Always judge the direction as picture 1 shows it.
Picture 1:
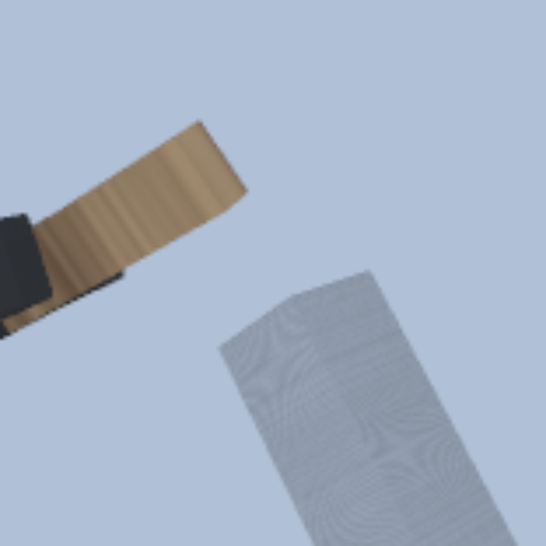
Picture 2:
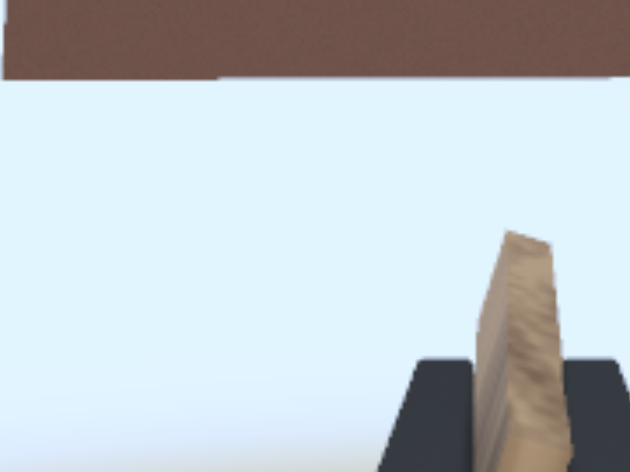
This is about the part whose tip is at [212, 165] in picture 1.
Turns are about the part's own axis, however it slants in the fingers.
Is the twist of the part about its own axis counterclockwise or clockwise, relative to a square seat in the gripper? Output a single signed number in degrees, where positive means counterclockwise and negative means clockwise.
18
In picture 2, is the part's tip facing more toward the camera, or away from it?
Away
